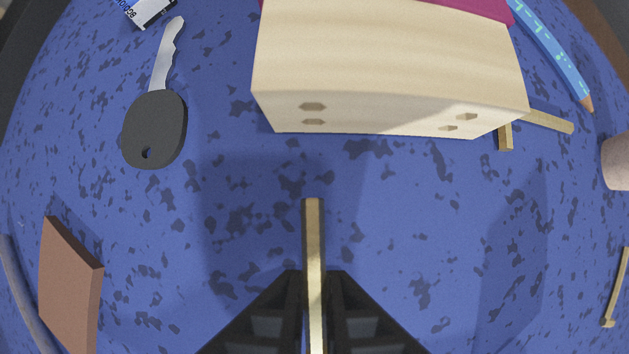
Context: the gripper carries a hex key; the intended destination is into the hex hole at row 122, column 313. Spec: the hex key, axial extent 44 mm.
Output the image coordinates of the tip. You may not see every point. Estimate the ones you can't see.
[312, 198]

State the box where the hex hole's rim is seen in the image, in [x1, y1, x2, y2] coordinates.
[301, 118, 325, 125]

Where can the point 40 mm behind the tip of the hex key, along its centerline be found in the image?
[316, 351]

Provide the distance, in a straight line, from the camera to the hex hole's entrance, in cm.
5.8 cm

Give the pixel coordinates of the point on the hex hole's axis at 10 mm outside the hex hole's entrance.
[312, 165]

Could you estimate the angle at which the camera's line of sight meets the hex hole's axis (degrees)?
72 degrees

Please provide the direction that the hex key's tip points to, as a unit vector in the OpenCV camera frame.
[-0.02, -0.99, 0.11]

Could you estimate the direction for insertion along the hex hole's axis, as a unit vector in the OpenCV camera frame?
[0.01, -0.99, 0.11]

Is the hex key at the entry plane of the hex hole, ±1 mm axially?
no

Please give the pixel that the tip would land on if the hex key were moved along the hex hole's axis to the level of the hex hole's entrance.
[313, 127]

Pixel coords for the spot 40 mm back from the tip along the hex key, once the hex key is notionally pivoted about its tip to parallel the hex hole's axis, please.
[311, 351]

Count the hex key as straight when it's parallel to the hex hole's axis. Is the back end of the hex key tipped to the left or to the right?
right

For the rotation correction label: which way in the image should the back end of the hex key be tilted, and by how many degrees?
Left, 2°

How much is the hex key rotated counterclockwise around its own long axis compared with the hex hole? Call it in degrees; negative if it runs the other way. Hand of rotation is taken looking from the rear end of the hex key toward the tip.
-1

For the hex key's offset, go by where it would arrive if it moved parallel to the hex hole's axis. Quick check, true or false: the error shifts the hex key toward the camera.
False

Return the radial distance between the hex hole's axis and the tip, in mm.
4.0 mm
